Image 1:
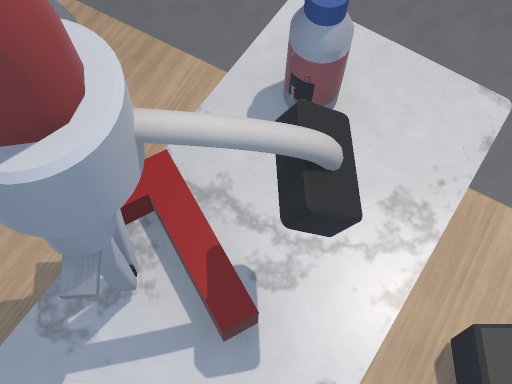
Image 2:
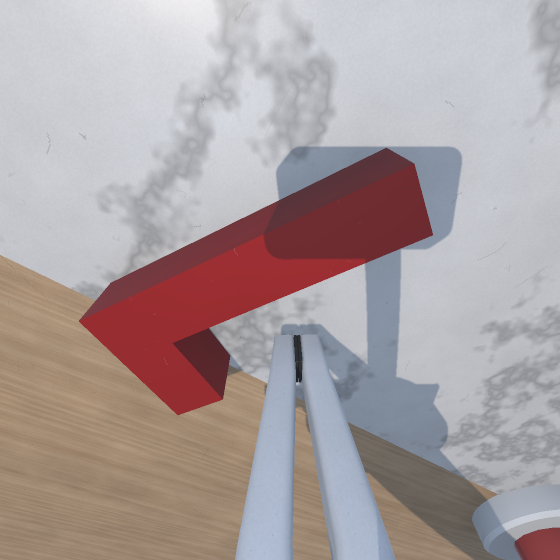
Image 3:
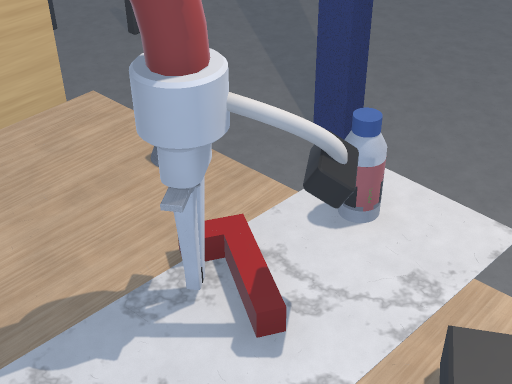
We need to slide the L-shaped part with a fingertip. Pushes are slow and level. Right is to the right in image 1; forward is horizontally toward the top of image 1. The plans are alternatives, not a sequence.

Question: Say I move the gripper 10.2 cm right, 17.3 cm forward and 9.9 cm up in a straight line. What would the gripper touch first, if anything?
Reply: Nothing

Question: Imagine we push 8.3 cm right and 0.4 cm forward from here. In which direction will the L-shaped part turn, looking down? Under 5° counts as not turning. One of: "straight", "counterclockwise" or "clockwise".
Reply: counterclockwise

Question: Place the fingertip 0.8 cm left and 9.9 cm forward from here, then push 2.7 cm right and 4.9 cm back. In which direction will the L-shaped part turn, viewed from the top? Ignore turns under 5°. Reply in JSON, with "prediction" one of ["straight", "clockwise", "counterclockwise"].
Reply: {"prediction": "straight"}

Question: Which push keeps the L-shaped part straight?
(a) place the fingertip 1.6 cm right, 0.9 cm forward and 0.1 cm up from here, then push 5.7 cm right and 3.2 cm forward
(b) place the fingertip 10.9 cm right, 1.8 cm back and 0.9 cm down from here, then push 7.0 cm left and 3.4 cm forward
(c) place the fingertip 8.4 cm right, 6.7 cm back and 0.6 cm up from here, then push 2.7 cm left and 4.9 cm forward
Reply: (c)

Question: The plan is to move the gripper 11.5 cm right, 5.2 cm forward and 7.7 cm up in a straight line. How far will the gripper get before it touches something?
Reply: All the way

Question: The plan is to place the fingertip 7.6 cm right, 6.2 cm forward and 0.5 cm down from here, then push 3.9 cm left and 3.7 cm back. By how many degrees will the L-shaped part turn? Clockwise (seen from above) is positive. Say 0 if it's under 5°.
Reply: 21

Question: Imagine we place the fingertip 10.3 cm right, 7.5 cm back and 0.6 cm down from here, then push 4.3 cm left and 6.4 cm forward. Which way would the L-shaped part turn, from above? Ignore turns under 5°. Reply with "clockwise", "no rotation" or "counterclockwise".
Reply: no rotation

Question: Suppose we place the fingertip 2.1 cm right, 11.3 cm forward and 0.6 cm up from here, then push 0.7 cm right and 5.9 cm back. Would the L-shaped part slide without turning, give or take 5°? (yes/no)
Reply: yes

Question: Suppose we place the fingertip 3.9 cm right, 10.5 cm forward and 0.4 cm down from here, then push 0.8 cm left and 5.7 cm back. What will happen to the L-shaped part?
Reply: It slides, and turns counterclockwise by about 15° (seen from above).

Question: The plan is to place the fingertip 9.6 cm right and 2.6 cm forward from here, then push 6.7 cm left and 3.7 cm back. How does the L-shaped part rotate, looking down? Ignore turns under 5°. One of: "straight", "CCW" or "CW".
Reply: CW
